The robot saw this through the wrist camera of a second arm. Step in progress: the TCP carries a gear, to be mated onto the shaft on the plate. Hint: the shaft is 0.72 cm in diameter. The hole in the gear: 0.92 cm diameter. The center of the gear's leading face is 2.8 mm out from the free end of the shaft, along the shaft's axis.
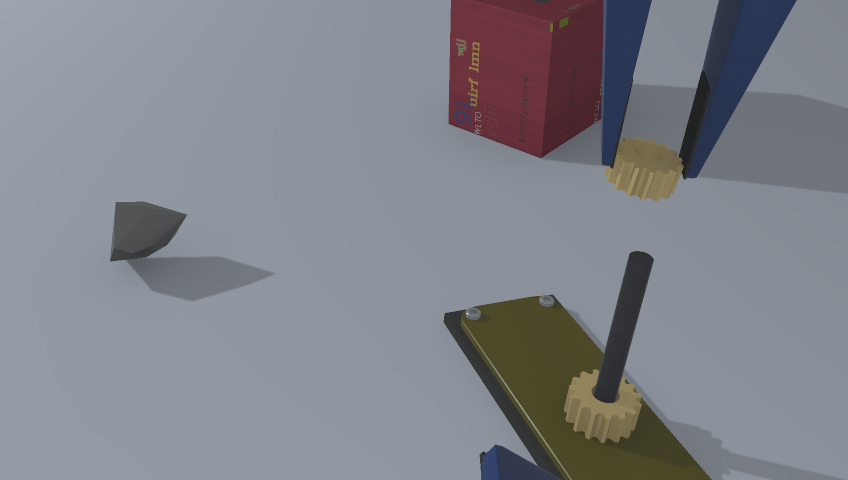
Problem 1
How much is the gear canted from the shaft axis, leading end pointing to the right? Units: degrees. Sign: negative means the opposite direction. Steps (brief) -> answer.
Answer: Leading end at [638, 181]
10 mm back along its center line: [648, 155]
If it were straight, that would be at [645, 154]
The difference has a component of 2.6 px to the right
At about 3.14 px/mm, that's 2.6 / 3.14 = 0.8 mm
Its back end leans asin(0.8 / 10) = 5° that way, so its leading end points to the left
So: -5

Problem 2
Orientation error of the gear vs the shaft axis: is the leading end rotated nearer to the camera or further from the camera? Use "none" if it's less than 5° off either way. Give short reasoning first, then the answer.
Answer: Leading end at [638, 181]
10 mm back along its center line: [648, 155]
If it were straight, that would be at [645, 154]
The difference has a component of 0.4 px nearer to the camera
At about 1.26 px/mm, that's 0.4 / 1.26 = 0.3 mm
Its back end leans asin(0.3 / 10) = 2° that way, so its leading end points further from the camera
So: none

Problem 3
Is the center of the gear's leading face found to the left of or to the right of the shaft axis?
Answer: Left

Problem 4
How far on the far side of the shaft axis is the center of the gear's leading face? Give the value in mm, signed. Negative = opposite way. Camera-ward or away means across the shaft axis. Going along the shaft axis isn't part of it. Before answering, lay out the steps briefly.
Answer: Leading end at [638, 181], shaft at [641, 257]
Gap along the axis ≈ 2.8 mm
Pushed straight on, it lands at [637, 189]
Its miss has a component of 65.6 px further from the camera
Scale that way ≈ 1.51 px/mm
Offset = 65.6 / 1.51 = 43.4 mm
So: 43.4

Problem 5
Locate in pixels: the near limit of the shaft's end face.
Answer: [639, 263]

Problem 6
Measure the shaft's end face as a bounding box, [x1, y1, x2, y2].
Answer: [628, 251, 653, 264]

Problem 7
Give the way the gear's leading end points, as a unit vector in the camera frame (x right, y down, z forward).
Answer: [-0.16, 0.81, 0.57]

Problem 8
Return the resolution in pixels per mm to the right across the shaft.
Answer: 3.5

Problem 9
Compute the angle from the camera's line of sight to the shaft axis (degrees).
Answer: 60°

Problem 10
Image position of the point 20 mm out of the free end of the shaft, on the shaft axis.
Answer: [657, 198]

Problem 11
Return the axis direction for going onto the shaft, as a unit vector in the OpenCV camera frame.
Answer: [-0.09, 0.85, 0.53]
